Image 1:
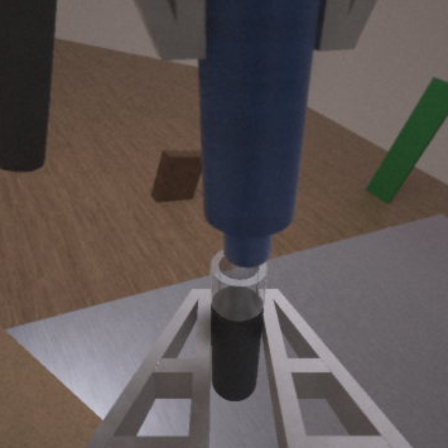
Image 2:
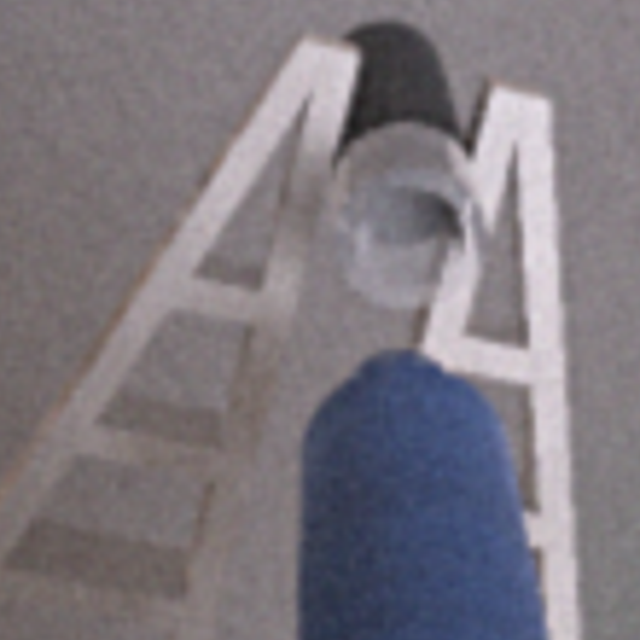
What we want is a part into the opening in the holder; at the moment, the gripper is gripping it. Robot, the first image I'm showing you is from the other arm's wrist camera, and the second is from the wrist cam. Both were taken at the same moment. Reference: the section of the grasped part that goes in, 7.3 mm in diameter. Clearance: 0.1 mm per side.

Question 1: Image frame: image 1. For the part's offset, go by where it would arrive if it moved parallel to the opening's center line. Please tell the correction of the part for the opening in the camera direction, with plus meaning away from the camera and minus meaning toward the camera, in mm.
+7 mm
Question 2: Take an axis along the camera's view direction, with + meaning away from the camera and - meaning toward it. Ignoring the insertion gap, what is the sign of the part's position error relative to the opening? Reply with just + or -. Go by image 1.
-
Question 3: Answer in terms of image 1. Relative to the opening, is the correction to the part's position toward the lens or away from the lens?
Away from the lens
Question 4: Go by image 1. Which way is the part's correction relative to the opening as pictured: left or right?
Left
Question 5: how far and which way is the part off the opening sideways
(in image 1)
1 mm right
